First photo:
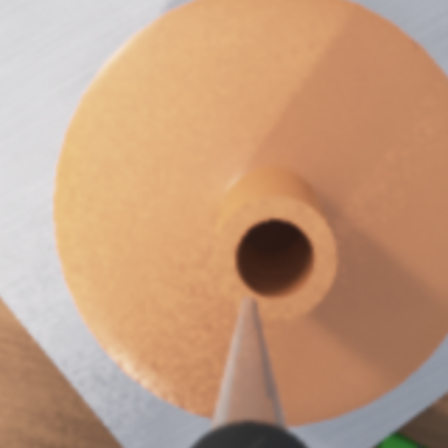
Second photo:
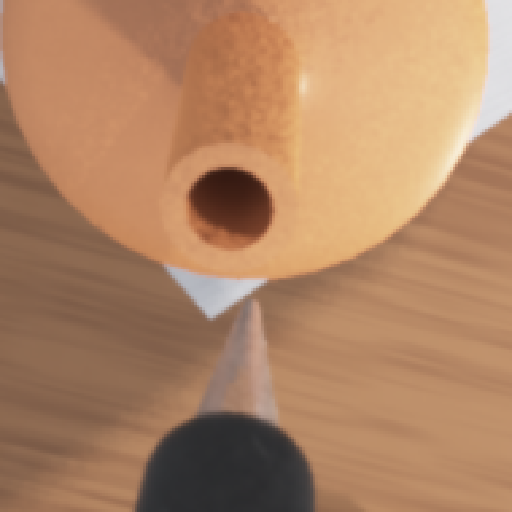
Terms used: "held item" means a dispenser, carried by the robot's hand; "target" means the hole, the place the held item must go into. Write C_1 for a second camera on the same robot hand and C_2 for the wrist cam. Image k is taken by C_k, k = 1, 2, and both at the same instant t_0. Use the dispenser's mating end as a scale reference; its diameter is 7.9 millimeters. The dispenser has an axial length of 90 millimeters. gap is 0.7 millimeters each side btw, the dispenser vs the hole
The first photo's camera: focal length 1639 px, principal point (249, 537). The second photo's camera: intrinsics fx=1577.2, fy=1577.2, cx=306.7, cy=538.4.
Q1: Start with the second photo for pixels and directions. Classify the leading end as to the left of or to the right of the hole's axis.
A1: Right
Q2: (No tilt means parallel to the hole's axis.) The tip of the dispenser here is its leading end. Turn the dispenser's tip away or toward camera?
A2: toward
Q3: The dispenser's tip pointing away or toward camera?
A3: away
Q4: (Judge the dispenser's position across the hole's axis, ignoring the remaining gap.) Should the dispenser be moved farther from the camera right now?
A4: Yes
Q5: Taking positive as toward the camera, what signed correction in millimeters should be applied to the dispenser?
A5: -1.5 mm
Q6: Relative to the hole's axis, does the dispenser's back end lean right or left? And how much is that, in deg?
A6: Left, 1.1°
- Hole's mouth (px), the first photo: (274, 258)
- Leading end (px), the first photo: (249, 303)
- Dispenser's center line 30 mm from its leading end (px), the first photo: (249, 421)
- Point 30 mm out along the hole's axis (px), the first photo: (278, 298)
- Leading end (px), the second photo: (250, 307)
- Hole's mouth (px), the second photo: (229, 209)
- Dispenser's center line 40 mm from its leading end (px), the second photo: (230, 476)
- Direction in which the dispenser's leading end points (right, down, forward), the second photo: [0.00, -0.42, 0.91]
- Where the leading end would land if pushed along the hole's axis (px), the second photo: (257, 197)
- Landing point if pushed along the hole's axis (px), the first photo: (249, 270)
